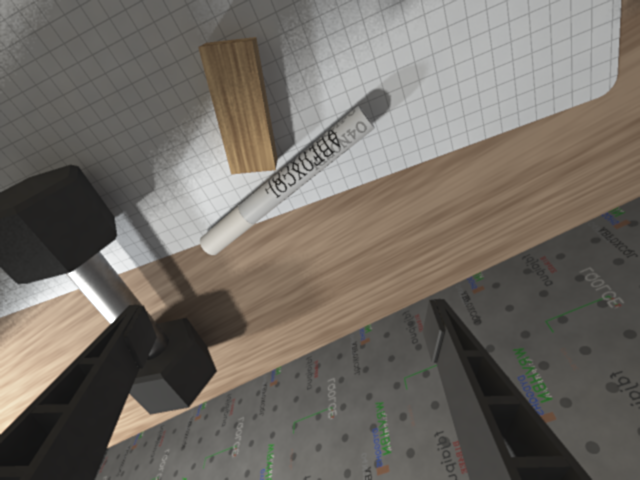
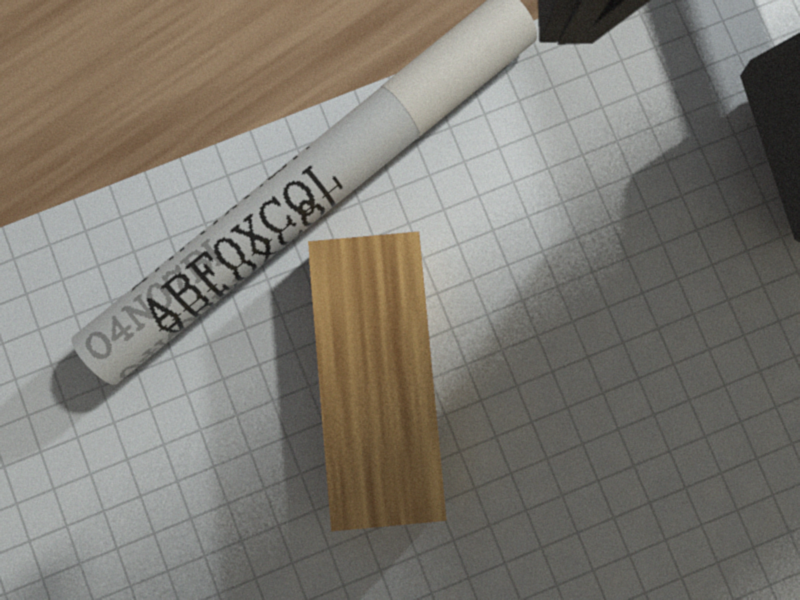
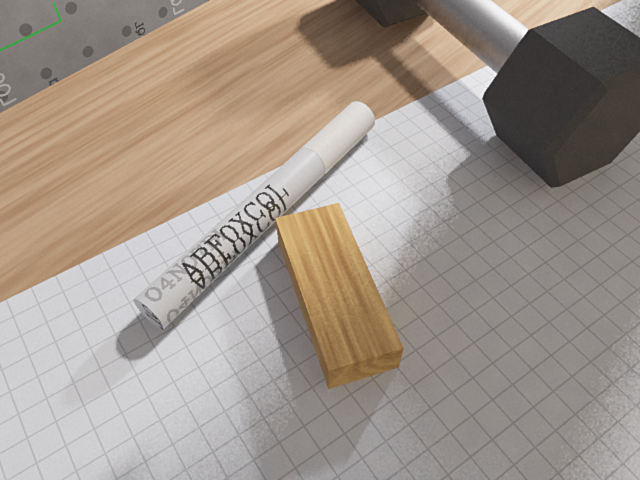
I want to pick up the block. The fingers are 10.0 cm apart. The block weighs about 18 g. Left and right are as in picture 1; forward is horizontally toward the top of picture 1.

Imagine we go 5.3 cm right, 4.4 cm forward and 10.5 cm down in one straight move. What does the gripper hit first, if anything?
Nothing
